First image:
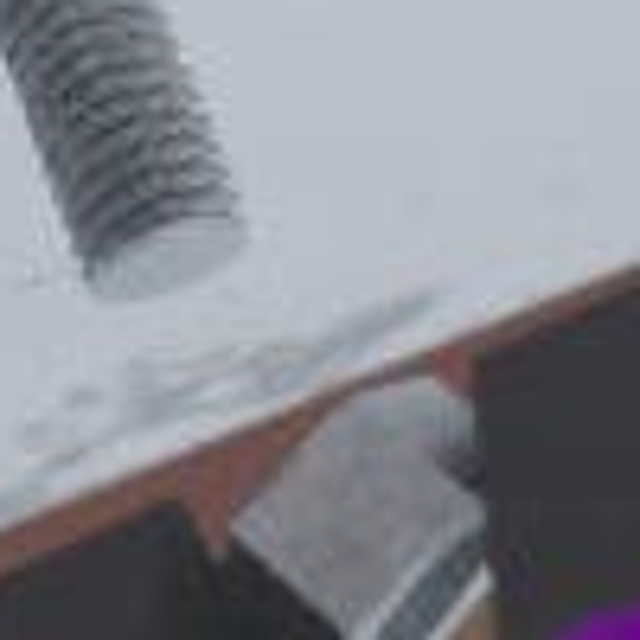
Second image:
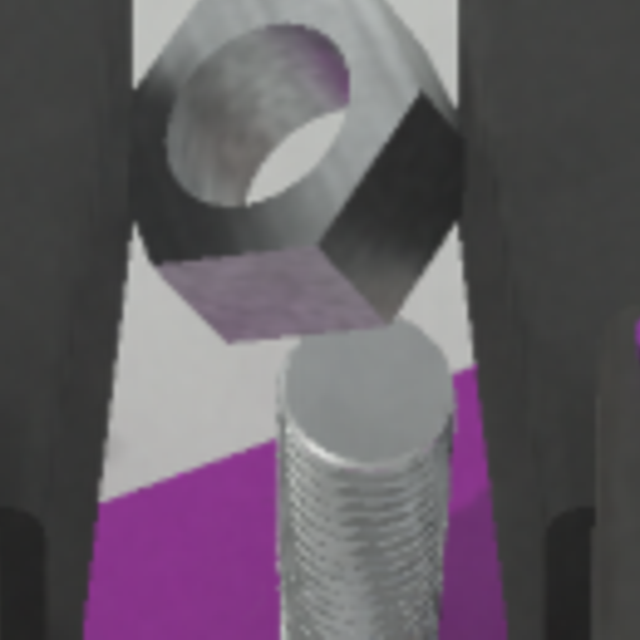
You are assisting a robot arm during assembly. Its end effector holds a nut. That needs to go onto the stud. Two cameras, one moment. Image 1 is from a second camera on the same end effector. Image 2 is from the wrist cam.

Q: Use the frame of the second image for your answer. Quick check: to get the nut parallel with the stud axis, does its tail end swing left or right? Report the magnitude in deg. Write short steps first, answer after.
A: Leading end at (332, 197)
10 mm back along its center line: (220, 70)
If it were straight, that would be at (334, 54)
The difference has a component of 114.1 px left
At about 25.22 px/mm, that's 114.1 / 25.22 = 4.5 mm
Its tail end leans asin(4.5 / 10) = 27° that way, so its leading end points right
=> 27° right
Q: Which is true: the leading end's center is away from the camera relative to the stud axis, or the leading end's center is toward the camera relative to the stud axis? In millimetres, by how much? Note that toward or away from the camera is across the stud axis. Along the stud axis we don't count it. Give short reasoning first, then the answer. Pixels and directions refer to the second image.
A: The second image: leading end at (332, 197), stud at (366, 385)
The first image: leading end at (311, 499), stud at (172, 265)
Let g be the gap along the axis, d the offset away from the second image's camera, and s the offset to the right in the second image
s ≈ -1.7 mm
In the second image it looks 7.5 mm out along the axis: 0.5 g + 0.87 d + 0.01 s = 7.5
In the first image it looks 11.5 mm out along the axis: 0.95 g + 0.31 d + 0.05 s = 11.5
Solving: g = 11.5 mm, d = 2.0 mm
=> 2.0 mm away
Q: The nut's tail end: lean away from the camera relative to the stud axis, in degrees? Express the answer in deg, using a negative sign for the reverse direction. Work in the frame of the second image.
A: -1
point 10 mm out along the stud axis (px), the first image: (252, 475)
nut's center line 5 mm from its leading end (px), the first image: (397, 575)
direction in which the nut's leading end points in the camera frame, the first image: [-0.74, -0.56, 0.38]
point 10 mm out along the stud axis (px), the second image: (370, 259)
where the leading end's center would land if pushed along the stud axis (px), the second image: (329, 344)
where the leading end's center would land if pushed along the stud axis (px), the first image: (218, 259)
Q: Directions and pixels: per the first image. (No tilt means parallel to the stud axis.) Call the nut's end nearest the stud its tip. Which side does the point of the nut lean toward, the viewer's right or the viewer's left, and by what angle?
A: The viewer's left, 26°
